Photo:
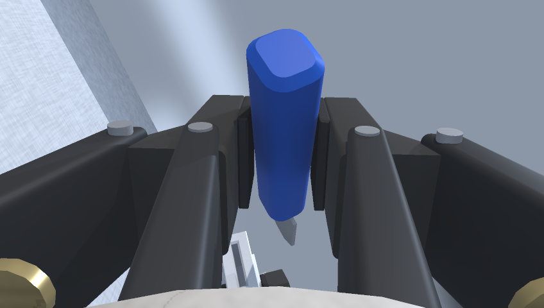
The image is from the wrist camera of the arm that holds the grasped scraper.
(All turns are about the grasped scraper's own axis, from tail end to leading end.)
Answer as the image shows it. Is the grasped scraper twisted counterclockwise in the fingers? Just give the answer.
yes
